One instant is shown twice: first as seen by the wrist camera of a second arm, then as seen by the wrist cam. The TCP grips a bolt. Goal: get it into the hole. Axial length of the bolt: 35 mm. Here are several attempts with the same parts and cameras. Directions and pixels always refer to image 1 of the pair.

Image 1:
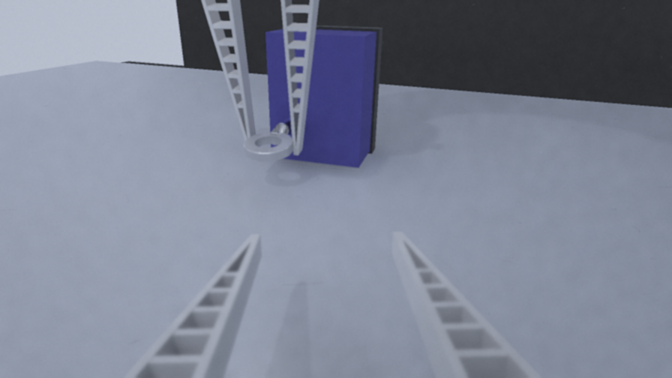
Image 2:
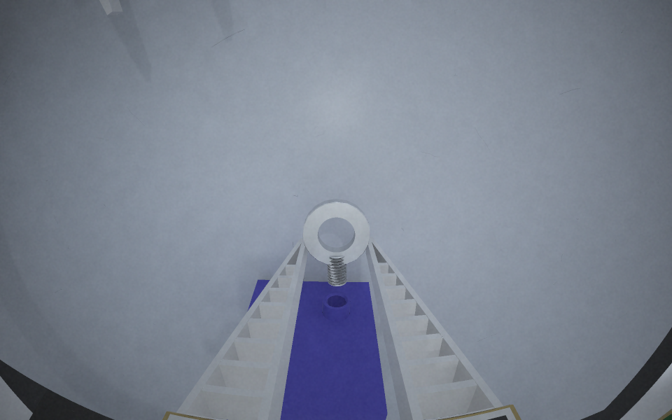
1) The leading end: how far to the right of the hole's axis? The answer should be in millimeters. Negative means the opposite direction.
0.0
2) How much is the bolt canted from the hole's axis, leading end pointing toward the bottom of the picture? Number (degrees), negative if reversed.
-8.2
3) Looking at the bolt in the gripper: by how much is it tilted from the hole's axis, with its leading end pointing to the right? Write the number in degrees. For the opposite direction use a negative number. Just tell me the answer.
-1.9
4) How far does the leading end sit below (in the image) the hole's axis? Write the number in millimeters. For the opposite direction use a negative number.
-3.2
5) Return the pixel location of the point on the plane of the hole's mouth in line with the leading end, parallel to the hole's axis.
(290, 123)
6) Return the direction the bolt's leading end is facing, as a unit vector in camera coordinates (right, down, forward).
[0.25, -0.53, 0.81]

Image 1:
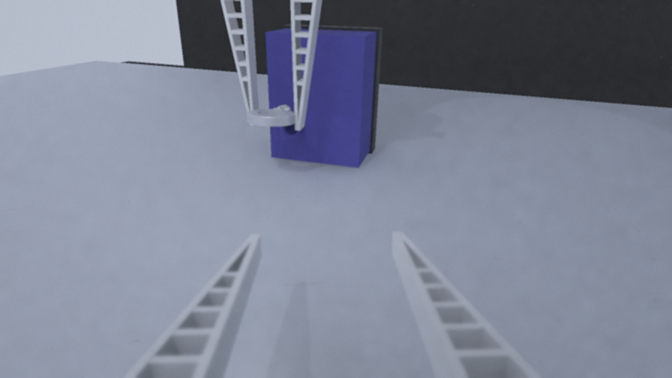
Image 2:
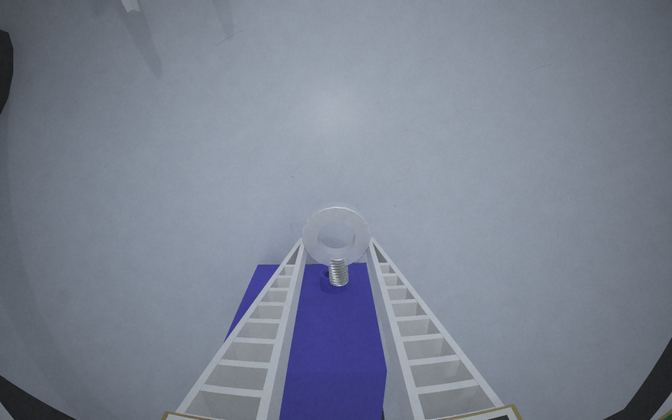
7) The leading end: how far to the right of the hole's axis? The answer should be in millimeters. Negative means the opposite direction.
-2.2
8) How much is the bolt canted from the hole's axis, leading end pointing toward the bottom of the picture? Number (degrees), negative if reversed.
5.0
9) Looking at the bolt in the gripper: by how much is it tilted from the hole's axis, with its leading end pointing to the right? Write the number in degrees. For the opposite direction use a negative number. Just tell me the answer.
-1.6
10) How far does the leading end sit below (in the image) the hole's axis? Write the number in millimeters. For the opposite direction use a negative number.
-11.0
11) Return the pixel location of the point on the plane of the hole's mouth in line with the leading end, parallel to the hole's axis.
(286, 110)
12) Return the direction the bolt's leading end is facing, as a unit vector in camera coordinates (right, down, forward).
[0.26, -0.33, 0.91]

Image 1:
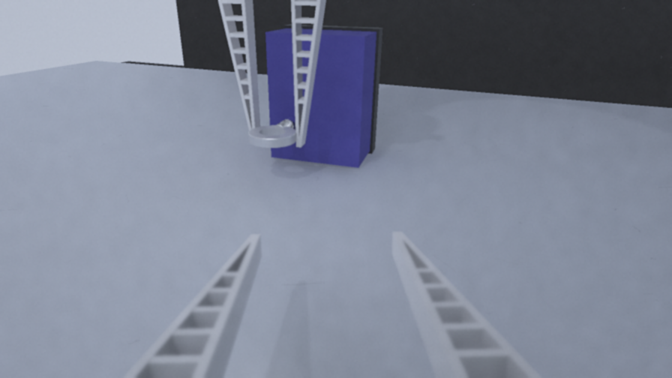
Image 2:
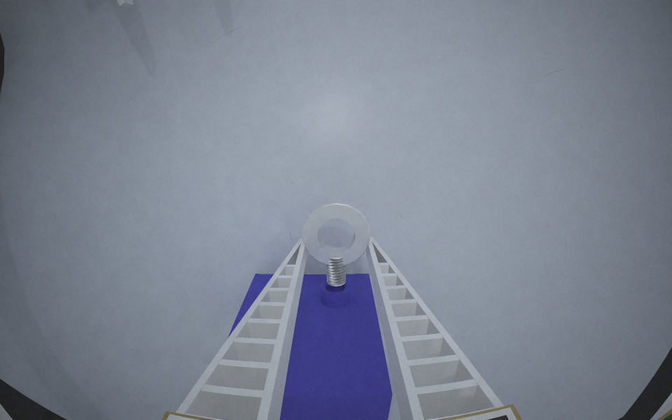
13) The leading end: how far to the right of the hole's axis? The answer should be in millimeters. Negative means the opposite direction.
-0.4
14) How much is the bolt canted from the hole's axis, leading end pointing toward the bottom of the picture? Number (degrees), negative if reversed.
0.3
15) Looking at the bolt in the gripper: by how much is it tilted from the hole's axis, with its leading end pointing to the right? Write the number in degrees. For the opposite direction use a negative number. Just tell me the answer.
0.7
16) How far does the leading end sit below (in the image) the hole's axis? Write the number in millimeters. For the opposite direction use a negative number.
-2.8
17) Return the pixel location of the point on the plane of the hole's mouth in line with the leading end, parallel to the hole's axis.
(290, 124)
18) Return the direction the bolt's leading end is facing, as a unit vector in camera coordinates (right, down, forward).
[0.30, -0.40, 0.87]
